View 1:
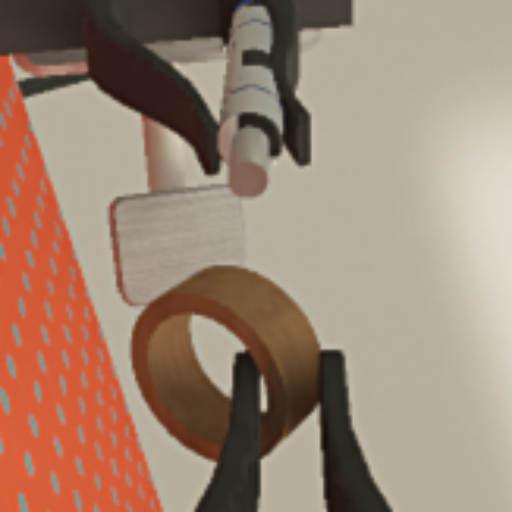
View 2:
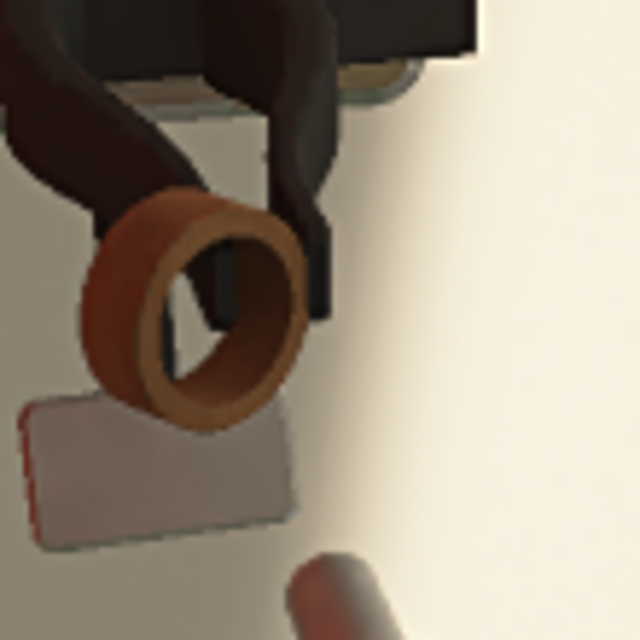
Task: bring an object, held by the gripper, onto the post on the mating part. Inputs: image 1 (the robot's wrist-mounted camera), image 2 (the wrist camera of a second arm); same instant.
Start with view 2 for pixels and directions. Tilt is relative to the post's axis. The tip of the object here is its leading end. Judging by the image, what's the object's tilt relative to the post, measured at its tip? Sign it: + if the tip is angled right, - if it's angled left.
31°
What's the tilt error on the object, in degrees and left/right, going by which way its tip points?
31° right
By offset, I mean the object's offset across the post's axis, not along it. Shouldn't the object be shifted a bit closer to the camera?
Yes
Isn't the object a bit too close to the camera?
No
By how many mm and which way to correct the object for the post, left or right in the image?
0.9 mm left
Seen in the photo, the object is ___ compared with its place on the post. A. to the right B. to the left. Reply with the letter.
A
